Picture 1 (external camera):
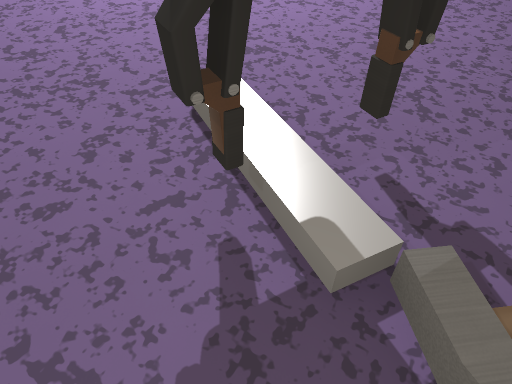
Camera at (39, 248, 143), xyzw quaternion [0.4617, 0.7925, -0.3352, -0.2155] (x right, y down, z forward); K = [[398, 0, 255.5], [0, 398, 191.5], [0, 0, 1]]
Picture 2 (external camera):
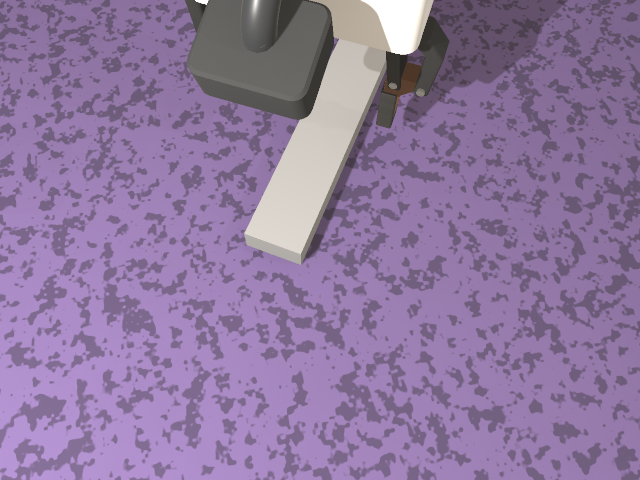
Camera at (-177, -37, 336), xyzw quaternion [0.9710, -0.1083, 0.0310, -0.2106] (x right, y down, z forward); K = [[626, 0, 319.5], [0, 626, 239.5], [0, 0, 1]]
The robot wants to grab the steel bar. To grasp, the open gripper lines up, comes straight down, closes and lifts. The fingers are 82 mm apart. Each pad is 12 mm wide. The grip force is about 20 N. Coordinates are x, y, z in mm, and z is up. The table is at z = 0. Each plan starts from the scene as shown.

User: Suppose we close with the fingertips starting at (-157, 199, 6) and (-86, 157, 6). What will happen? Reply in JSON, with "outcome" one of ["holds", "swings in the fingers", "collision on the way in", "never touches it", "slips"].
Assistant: {"outcome": "holds"}

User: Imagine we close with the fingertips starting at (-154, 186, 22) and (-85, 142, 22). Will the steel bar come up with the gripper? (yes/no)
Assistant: no

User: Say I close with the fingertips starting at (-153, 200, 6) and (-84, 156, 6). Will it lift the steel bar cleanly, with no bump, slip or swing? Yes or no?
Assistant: Yes

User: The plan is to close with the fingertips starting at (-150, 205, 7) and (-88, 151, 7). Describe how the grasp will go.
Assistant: It's held firmly, and lifts cleanly.

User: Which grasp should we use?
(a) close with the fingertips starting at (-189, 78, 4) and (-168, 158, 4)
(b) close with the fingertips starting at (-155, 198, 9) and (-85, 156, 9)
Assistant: (b)

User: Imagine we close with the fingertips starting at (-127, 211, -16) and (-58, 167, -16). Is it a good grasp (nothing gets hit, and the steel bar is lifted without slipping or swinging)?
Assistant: No

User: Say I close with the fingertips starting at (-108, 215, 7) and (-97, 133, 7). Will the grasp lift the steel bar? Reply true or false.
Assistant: false

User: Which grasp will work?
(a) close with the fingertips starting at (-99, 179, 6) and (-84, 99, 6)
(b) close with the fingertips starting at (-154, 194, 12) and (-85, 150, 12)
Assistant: (b)

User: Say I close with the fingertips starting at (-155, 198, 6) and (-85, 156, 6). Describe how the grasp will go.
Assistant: It's held firmly, and lifts cleanly.
